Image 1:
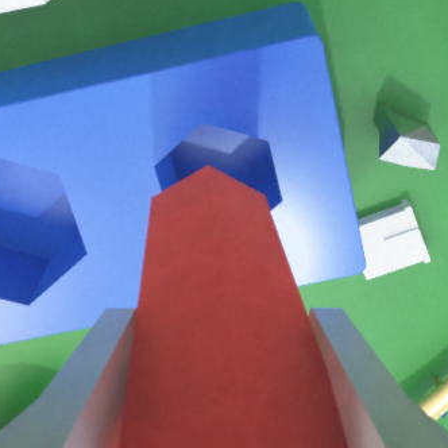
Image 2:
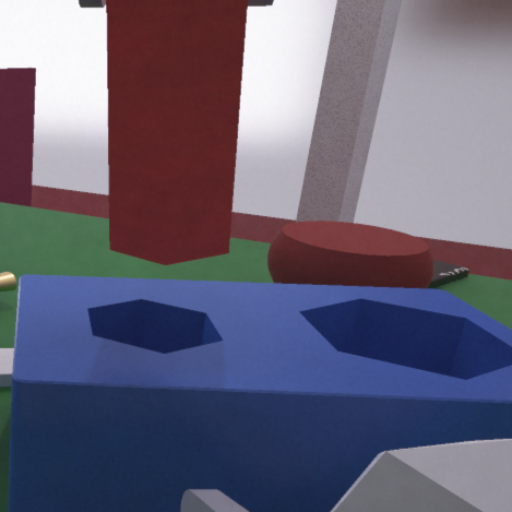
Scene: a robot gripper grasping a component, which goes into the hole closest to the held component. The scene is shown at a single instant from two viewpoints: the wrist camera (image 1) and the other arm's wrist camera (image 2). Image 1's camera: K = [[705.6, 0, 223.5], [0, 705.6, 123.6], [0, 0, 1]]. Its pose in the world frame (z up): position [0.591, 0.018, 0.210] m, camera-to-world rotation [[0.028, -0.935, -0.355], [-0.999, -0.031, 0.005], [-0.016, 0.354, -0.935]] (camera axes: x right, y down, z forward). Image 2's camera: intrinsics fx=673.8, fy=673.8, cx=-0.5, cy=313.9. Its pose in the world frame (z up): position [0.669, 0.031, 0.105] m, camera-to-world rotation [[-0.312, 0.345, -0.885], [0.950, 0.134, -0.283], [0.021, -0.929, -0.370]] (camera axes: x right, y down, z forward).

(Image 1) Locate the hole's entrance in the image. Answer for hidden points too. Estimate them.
[218, 183]
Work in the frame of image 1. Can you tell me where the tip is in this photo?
[208, 227]
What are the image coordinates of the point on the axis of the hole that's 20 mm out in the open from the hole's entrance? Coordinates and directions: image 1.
[217, 220]
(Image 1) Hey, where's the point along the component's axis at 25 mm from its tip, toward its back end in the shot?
[213, 272]
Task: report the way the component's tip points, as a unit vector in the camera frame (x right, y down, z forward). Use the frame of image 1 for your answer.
[-0.06, -0.22, 0.97]
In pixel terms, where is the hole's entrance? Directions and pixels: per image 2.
[151, 323]
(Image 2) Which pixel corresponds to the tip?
[170, 238]
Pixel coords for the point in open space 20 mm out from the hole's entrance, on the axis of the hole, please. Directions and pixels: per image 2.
[160, 245]
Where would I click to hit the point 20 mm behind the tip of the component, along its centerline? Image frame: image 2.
[172, 155]
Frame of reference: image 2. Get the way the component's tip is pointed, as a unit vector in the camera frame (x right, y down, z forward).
[0.09, 0.88, 0.47]
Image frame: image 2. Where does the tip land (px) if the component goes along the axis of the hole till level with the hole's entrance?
[160, 323]
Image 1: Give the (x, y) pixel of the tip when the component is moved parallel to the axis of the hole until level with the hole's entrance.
[211, 187]
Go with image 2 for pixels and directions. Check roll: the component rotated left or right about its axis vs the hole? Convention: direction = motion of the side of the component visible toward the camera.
left
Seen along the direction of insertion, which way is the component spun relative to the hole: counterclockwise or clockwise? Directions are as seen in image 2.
It's spun clockwise.
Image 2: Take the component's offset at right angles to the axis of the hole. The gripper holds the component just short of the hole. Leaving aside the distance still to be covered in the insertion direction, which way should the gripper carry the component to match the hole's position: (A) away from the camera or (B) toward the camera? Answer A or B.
B
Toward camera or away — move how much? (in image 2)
0.9 mm toward the camera.
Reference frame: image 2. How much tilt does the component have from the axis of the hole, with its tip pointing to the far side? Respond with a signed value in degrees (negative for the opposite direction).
8
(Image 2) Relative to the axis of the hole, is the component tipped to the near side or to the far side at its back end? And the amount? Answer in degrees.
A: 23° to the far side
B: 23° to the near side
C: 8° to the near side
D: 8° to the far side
C
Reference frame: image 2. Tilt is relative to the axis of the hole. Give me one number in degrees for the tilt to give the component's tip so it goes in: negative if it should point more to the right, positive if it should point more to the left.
+5°
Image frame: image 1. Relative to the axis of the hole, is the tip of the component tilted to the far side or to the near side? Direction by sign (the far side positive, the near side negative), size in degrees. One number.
8
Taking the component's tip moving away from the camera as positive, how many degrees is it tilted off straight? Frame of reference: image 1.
8°
